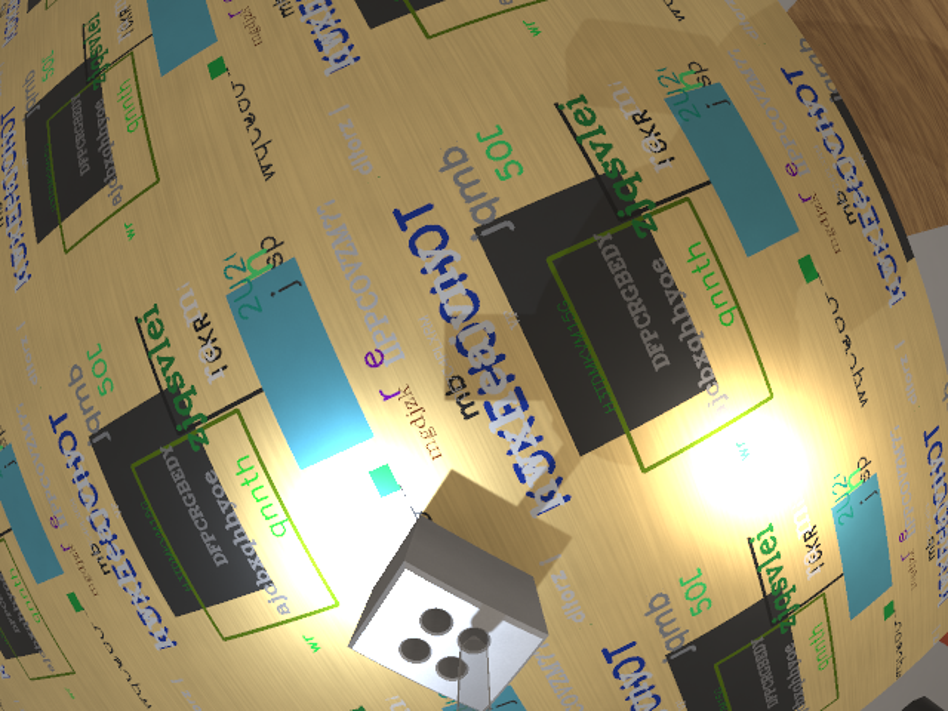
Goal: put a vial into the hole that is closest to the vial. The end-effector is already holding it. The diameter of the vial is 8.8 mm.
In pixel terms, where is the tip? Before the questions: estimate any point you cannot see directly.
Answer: (473, 638)
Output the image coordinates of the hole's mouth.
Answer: (473, 640)
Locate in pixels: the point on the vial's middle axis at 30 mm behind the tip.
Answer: (473, 691)
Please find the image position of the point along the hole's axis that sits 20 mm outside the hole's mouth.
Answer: (473, 675)
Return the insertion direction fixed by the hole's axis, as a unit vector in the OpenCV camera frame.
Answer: [0.00, 0.00, 1.00]
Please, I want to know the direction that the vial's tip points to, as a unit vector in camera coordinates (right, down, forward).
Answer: [0.00, 0.04, 1.00]
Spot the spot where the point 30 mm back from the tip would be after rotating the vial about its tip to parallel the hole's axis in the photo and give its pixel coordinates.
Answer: (473, 694)
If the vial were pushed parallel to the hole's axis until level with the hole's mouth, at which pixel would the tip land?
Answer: (473, 633)
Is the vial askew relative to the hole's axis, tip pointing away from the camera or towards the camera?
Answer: away
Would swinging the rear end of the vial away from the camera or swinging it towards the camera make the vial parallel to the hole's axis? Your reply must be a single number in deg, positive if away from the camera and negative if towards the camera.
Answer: 2
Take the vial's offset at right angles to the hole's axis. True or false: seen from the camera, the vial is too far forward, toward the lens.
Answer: True
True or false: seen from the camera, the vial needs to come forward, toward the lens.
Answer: False
